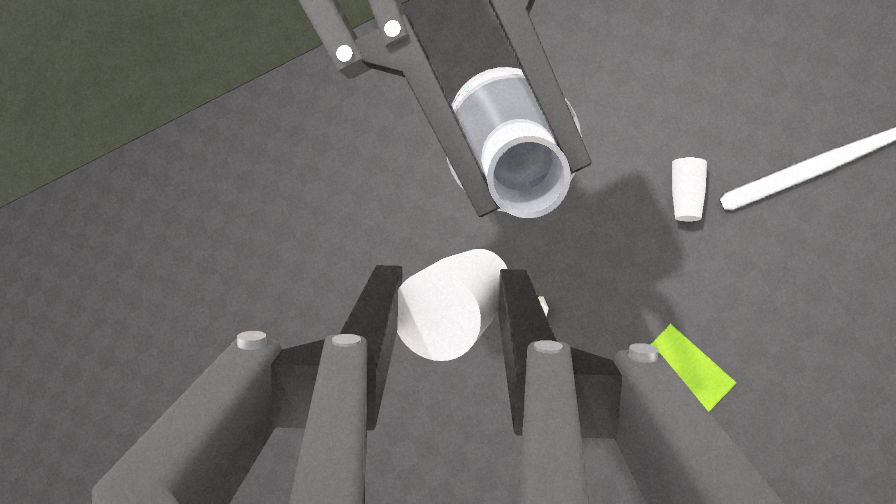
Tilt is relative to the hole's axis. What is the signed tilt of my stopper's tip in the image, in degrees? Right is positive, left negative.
17.8°

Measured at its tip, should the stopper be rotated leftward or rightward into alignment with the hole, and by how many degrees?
Leftward, 17.8°

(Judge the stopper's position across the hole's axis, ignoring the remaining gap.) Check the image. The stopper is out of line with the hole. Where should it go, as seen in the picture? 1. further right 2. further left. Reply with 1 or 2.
1

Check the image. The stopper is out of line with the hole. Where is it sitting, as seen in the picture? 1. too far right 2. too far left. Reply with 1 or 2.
2

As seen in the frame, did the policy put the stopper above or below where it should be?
Below
